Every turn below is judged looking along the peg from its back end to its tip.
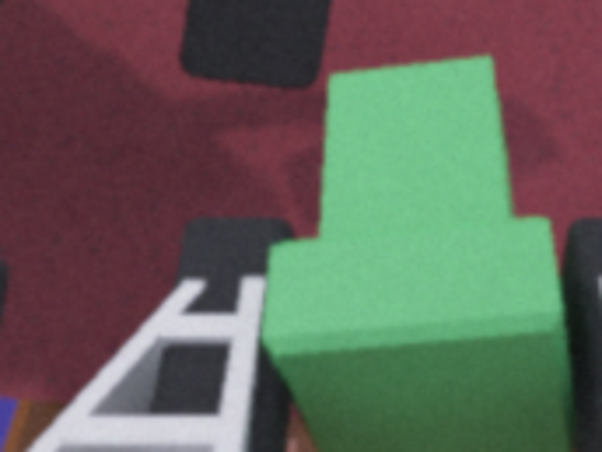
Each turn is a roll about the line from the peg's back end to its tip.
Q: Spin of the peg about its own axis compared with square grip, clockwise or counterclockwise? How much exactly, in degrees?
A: 10° counterclockwise
